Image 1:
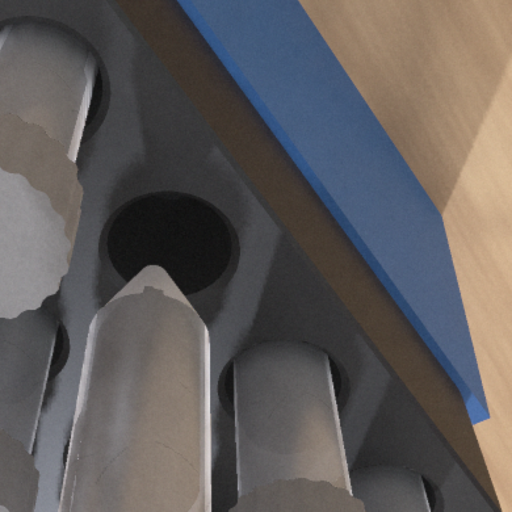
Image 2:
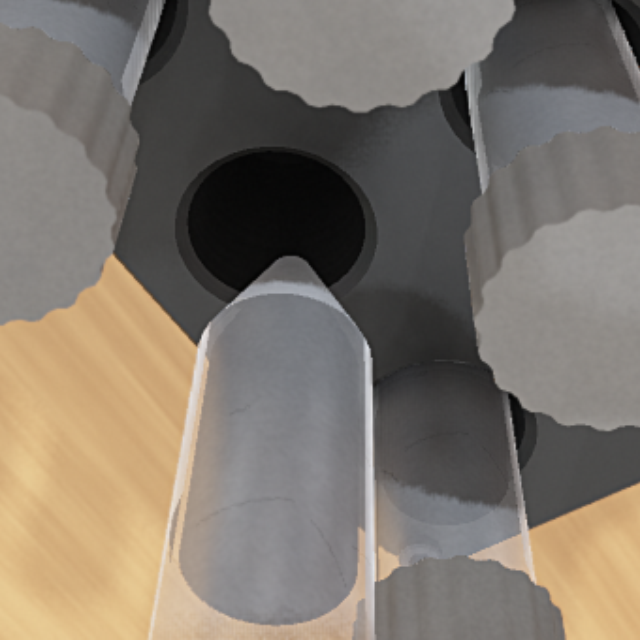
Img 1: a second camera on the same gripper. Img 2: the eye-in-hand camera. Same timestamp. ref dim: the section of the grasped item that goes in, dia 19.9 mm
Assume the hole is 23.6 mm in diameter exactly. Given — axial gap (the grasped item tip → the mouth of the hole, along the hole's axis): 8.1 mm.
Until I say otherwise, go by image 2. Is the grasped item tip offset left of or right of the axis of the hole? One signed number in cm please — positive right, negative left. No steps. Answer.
0.25
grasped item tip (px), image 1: (153, 276)
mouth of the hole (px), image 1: (168, 251)
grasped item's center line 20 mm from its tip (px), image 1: (147, 350)
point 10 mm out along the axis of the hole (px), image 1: (167, 283)
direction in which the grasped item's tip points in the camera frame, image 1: [0.09, -0.49, 0.87]
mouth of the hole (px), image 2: (275, 234)
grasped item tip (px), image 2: (291, 272)
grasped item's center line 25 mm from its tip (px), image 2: (280, 405)
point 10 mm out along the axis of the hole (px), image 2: (270, 279)
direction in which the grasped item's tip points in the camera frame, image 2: [0.09, -0.49, 0.87]
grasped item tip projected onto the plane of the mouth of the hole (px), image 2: (294, 235)
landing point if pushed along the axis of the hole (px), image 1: (155, 250)
